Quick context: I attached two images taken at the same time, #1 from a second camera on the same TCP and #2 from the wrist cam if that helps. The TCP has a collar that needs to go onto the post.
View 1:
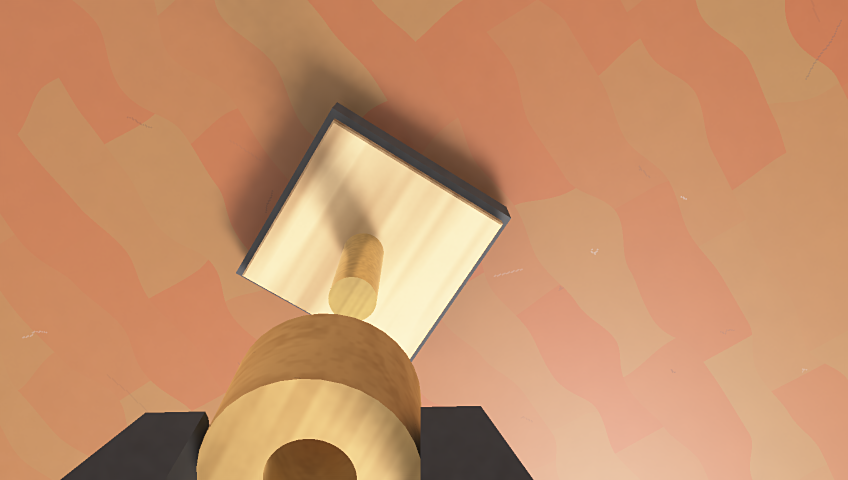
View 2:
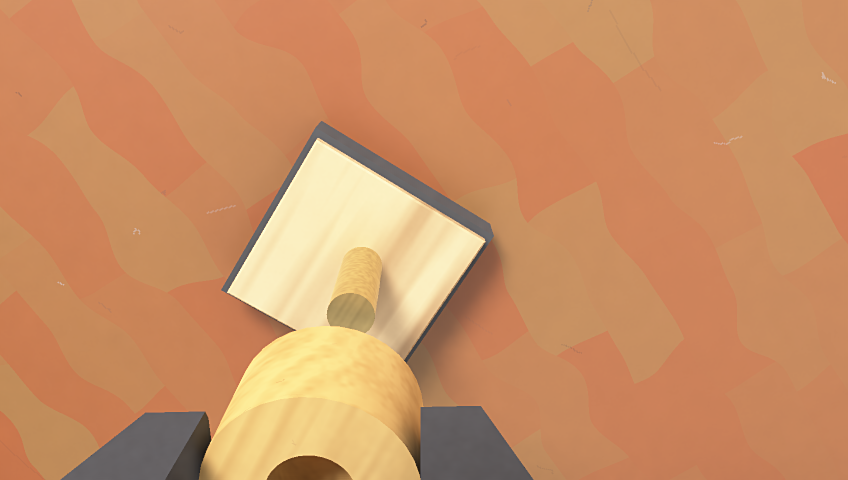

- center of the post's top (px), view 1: (352, 299)
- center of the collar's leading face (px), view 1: (328, 398)
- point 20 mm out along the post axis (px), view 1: (338, 360)
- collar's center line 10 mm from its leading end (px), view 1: (317, 447)
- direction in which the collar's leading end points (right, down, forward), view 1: [-0.01, -0.30, 0.95]
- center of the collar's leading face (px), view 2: (331, 408)
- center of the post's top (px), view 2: (350, 315)
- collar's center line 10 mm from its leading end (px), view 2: (318, 460)
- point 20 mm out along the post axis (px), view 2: (336, 378)
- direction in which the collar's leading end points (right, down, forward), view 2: [0.01, -0.32, 0.95]
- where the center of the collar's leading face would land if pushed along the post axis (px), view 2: (352, 311)
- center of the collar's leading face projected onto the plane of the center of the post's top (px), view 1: (350, 303)

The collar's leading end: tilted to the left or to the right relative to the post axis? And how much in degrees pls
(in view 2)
0 degrees

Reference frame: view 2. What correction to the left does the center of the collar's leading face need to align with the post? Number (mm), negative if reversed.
0.2

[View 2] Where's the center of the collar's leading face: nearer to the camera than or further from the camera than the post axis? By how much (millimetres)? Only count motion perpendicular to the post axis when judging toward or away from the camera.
nearer, 0.7 mm

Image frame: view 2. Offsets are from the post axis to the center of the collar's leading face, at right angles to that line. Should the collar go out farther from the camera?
Yes

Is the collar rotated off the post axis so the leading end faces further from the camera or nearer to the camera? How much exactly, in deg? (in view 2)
nearer, 1 degree
